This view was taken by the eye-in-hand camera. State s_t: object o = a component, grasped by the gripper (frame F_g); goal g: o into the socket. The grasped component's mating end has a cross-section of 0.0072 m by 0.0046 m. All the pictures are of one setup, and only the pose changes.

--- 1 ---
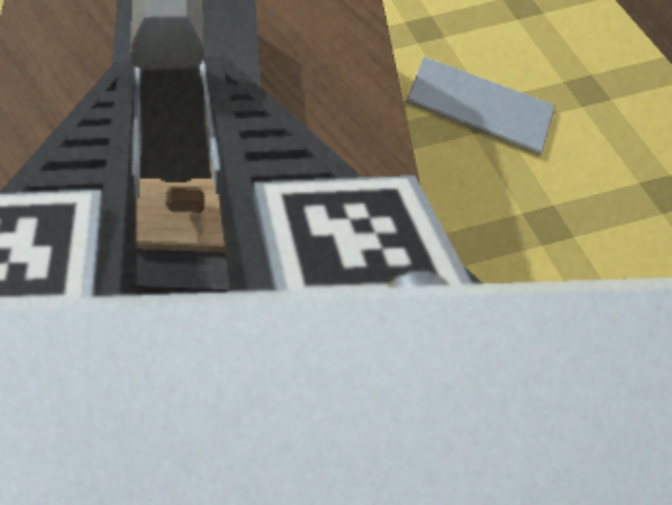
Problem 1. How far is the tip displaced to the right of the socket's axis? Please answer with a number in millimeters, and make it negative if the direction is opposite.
-2.0

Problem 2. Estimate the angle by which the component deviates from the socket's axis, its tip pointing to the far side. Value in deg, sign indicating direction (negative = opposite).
+1

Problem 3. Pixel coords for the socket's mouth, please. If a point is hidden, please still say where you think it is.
(186, 199)

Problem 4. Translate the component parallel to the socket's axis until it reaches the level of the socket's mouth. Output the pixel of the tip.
(176, 187)

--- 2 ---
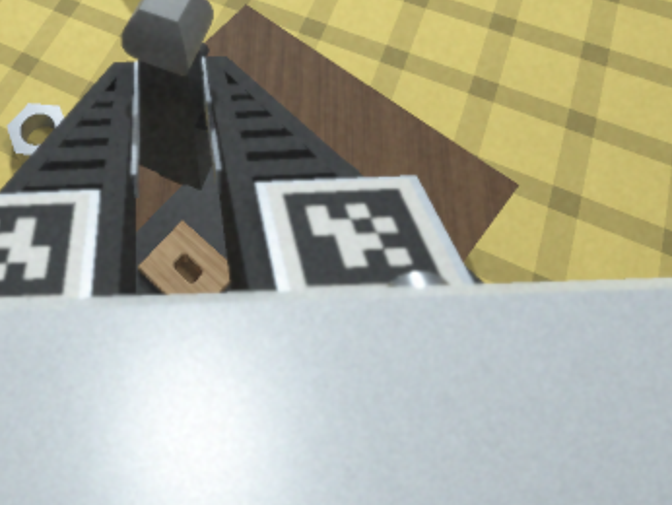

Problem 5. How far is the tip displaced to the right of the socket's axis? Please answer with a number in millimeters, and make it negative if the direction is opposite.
-1.7

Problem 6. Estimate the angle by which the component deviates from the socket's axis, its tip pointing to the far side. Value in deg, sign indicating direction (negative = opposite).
0

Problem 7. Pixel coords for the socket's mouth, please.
(187, 268)

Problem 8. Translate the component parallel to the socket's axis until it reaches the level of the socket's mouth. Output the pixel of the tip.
(181, 263)
